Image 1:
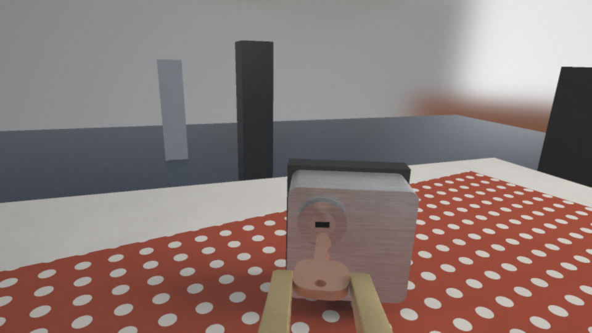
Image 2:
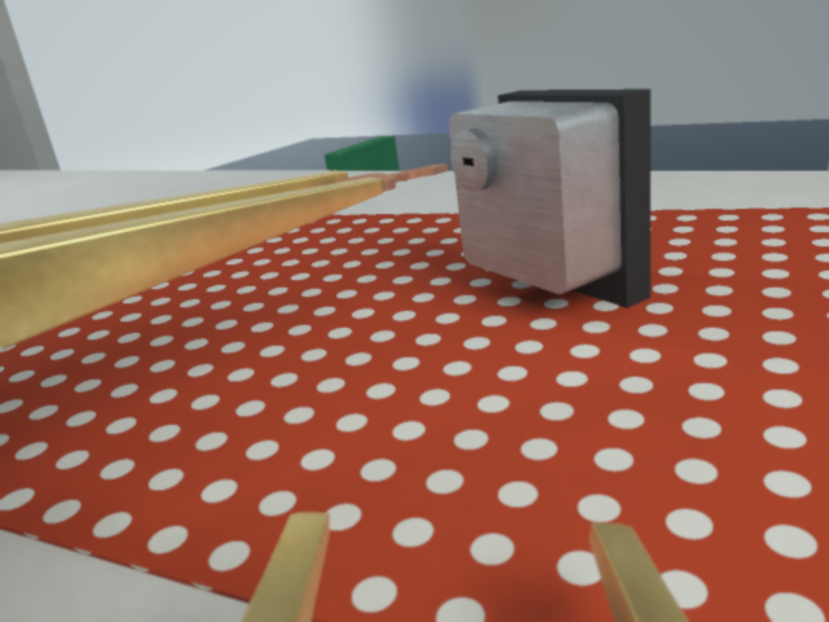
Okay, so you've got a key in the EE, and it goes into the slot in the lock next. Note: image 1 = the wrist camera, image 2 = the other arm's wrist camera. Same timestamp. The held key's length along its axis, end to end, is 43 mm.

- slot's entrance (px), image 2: (468,161)
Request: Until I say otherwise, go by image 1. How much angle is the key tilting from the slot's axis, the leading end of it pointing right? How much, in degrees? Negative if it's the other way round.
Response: +3
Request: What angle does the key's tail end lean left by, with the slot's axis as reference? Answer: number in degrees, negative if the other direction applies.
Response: +3
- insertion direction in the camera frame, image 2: [0.84, -0.31, 0.45]
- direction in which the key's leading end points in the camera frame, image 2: [0.87, -0.27, 0.41]
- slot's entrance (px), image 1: (322,224)
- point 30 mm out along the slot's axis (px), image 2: (401,179)
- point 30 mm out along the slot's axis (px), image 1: (323,259)
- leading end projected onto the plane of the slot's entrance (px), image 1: (323,224)
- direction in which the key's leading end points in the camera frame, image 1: [0.11, -0.26, 0.96]
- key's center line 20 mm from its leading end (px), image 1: (322,258)
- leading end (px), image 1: (324,235)
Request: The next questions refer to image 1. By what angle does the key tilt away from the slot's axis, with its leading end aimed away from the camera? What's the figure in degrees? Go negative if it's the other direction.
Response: +2
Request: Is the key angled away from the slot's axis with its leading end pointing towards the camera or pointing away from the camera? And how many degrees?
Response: 2° away
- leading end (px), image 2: (446,167)
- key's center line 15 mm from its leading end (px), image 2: (411,174)
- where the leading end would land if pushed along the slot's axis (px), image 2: (469,161)
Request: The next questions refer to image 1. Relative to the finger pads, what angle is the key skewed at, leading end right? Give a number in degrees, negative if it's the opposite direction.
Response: +5
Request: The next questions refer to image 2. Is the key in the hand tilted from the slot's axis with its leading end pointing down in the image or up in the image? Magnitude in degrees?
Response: 2° down
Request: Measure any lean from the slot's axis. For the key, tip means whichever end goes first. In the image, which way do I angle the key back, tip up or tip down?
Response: Tip up
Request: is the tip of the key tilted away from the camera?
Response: no
